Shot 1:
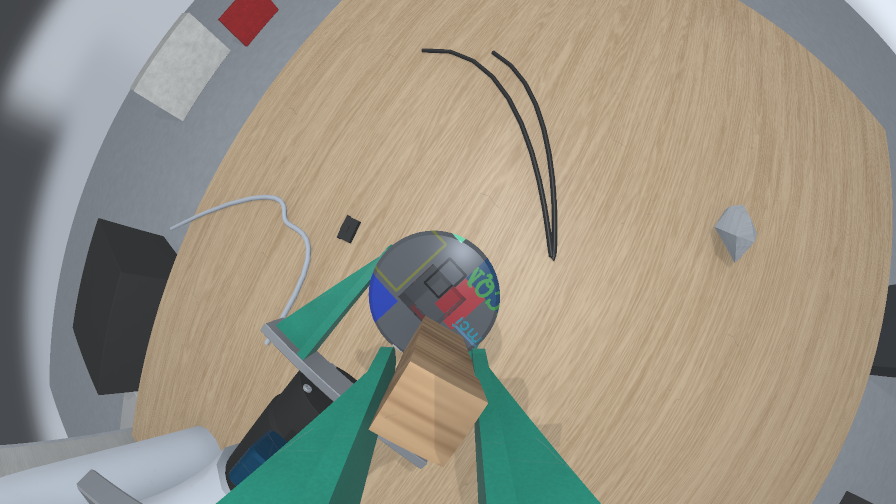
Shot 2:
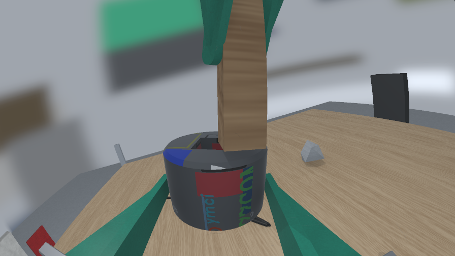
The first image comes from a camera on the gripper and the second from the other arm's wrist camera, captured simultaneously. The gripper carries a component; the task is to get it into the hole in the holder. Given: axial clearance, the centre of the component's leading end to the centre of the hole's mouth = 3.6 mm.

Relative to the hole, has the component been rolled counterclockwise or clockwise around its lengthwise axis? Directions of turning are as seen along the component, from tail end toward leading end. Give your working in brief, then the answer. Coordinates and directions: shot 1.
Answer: Across its leading end, its midline runs from (414, 333) to (451, 355)
Matched to the hole, that would run from (418, 329) to (447, 359)
So it's rolled about 17° counterclockwise
Answer: counterclockwise

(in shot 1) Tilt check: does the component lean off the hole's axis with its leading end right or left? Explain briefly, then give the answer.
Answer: Leading end at (433, 344)
50 mm back along its center line: (430, 380)
If it were straight, that would be at (421, 388)
The difference has a component of 9.0 px right
At about 3.5 px/mm, that's 9.0 / 3.5 = 2.6 mm
Its tail end leans asin(2.6 / 50) = 3° that way, so its leading end points left
Answer: left

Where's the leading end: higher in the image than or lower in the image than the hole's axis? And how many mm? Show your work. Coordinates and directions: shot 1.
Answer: Leading end at (433, 344), hole at (431, 298)
Gap along the axis ≈ 3.6 mm
Pushed straight in, it lands at (433, 342)
Its miss has a component of 44.4 px toward the bottom of the picture
Scale that way ≈ 2.24 px/mm
Offset = 44.4 / 2.24 = 19.8 mm
Answer: 19.8 mm lower

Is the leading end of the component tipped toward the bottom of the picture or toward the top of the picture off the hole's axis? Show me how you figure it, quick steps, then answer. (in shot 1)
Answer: Leading end at (433, 344)
50 mm back along its center line: (430, 380)
If it were straight, that would be at (421, 388)
The difference has a component of 8.1 px toward the top of the picture
At about 3.18 px/mm, that's 8.1 / 3.18 = 2.5 mm
Its tail end leans asin(2.5 / 50) = 3° that way, so its leading end points toward the bottom of the picture
Answer: down

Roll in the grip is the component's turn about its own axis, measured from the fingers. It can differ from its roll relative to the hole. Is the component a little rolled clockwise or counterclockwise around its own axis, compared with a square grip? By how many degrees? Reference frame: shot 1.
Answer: 30° clockwise
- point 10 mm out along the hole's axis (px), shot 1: (430, 301)
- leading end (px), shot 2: (240, 144)
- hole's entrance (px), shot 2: (214, 143)
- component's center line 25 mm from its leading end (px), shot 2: (240, 91)
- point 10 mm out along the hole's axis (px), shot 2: (213, 125)
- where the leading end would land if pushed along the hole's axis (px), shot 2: (240, 151)

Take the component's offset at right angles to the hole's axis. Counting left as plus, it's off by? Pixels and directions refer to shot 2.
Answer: -13.4 mm

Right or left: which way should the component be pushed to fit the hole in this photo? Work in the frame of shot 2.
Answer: It should be pushed to the left.

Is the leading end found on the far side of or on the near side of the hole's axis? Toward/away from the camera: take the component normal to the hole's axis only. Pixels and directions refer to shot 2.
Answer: near side

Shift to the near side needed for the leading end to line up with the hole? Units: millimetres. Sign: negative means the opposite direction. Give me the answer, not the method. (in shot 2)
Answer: -14.7
